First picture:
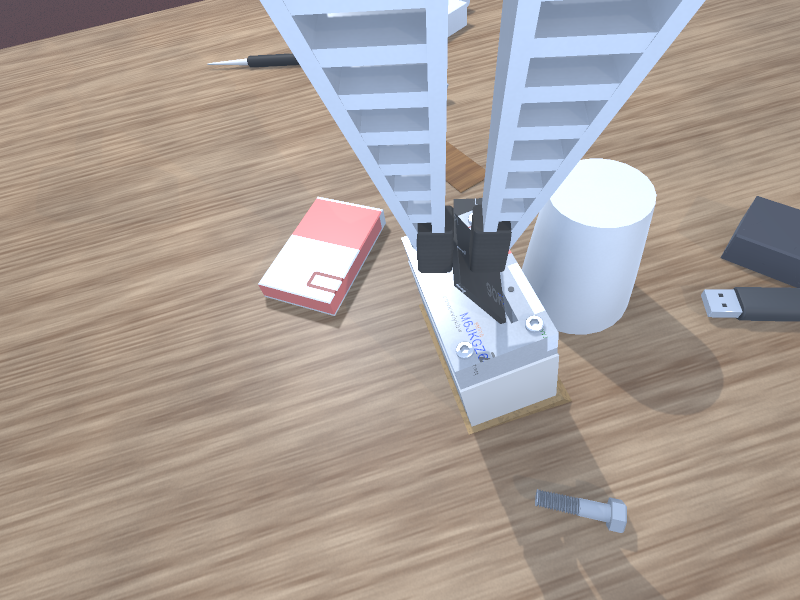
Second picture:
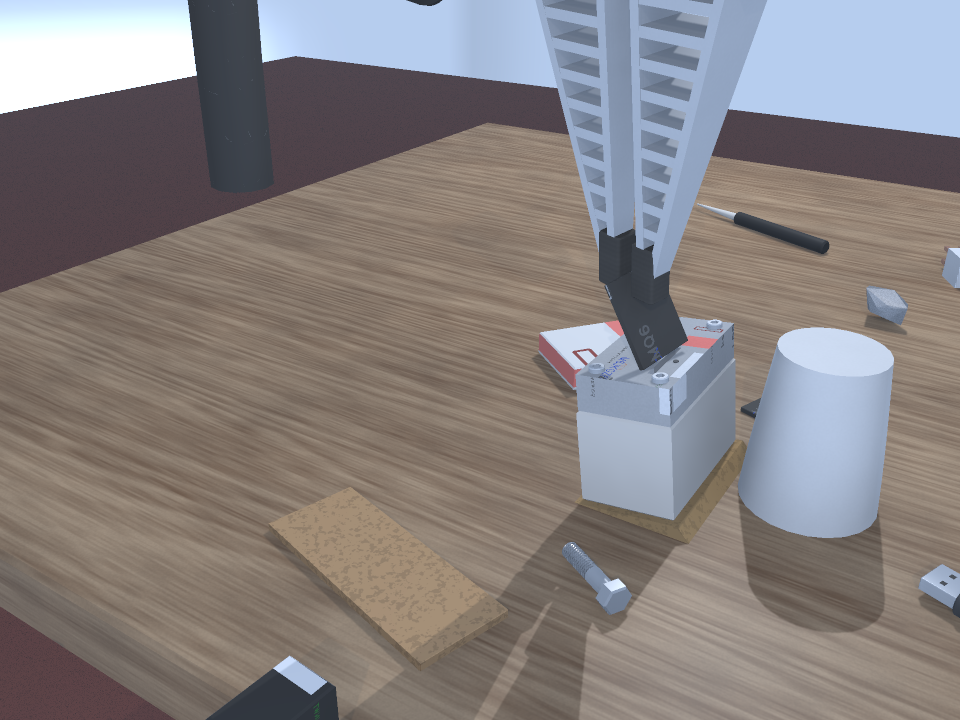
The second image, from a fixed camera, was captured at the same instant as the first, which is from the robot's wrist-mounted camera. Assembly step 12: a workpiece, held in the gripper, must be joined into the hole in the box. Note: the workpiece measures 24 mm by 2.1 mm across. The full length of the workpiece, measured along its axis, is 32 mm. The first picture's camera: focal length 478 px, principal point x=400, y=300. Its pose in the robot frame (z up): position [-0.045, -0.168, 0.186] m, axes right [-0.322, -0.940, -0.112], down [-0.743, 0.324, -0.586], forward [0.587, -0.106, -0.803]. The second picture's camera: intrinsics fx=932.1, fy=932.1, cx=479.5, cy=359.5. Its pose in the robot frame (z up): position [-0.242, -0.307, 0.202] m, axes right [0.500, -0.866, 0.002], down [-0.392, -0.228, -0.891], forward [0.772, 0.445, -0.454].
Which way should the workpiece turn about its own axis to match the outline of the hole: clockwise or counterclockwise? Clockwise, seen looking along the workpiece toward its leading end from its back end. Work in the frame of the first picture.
Counterclockwise

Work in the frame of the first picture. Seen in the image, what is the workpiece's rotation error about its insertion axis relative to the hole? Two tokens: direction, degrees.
clockwise 18

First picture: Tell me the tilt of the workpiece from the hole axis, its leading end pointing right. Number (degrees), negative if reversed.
20

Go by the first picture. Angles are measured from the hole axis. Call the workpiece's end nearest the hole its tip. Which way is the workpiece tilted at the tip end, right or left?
Right

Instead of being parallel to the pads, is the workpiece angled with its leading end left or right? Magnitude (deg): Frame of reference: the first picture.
Right, 30 deg

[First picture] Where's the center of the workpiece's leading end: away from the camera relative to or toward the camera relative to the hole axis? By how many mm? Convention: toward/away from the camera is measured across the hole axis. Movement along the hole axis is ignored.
0 mm

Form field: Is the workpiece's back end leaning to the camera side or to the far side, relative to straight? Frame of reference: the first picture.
The back end leans 7° to the camera side.

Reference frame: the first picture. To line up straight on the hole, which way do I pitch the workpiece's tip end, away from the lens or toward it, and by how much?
Toward the lens, 7°
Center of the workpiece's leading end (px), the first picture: x=499, y=290
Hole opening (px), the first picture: x=499, y=293
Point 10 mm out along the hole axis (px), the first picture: x=497, y=276
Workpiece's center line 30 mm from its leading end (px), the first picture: x=457, y=251
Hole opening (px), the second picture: x=664, y=360
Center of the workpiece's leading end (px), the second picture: x=664, y=355
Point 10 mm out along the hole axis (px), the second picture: x=664, y=333
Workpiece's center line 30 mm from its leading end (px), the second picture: x=631, y=276
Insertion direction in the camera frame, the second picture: [0.10, 0.92, 0.39]
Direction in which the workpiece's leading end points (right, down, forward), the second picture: [0.41, 0.90, 0.17]
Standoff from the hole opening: 2 mm
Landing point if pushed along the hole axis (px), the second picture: x=664, y=360
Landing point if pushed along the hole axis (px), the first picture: x=499, y=294

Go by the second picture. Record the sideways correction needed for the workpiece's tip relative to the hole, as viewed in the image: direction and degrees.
Left, 20°

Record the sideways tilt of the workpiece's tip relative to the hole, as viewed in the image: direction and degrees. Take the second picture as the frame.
Right, 20°
